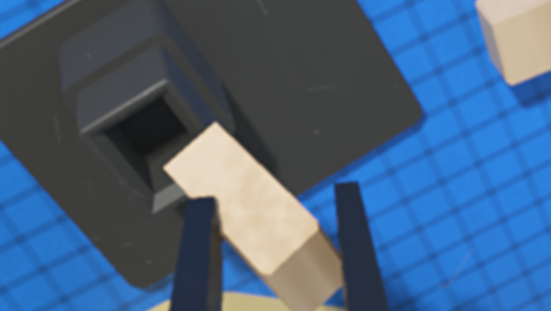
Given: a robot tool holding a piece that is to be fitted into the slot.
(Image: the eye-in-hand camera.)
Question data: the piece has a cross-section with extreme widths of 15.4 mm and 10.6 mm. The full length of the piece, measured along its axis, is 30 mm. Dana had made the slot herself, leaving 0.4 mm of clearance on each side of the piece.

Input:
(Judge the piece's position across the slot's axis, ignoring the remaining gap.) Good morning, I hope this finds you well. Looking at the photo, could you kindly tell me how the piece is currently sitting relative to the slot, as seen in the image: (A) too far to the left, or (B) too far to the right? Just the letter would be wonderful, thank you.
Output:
B
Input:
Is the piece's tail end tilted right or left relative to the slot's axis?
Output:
right
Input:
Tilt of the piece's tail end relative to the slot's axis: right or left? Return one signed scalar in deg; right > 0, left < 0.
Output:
20.7
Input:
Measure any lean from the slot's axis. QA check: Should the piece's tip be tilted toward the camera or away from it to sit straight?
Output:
The tip should be tilted 7.1° away from the camera.
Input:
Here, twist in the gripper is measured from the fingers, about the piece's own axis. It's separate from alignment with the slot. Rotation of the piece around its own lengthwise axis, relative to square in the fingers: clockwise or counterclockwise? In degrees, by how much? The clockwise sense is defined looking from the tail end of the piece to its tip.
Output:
21.2° counterclockwise
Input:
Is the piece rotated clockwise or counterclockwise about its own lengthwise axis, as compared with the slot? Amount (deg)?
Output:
1.0° clockwise
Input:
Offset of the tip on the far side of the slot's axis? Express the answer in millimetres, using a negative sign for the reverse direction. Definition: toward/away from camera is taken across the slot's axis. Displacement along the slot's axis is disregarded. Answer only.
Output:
-0.5
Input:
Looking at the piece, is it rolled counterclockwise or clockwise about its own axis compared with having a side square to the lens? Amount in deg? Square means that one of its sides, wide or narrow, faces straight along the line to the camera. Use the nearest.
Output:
4.3° clockwise
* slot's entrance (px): (159, 152)
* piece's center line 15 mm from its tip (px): (257, 220)
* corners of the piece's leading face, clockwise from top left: (167, 164), (211, 125), (246, 173), (204, 210)
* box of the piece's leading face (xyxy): [167, 125, 246, 210]
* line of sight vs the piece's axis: 47.1°
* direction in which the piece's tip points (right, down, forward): [-0.60, -0.41, 0.68]
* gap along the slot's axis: 9.0 mm
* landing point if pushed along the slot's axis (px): (200, 138)
